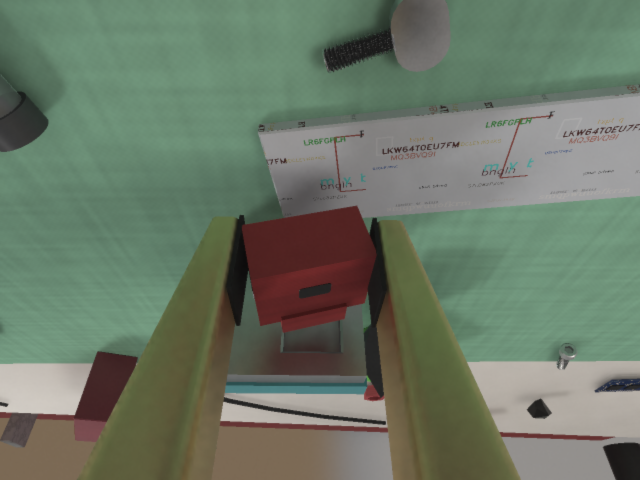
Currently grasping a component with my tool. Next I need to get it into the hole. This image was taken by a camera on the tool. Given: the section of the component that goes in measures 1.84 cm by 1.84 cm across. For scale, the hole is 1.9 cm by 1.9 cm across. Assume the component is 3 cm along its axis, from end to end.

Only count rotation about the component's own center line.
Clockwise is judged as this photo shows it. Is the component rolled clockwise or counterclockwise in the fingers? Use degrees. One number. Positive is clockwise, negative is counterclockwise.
-14
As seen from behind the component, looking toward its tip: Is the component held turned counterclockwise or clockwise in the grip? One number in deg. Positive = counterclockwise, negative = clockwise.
14
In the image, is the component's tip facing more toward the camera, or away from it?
Away
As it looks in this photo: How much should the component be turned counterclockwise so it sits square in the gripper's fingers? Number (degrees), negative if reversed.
-14
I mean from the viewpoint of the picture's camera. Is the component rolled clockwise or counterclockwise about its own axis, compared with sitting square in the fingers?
Counterclockwise
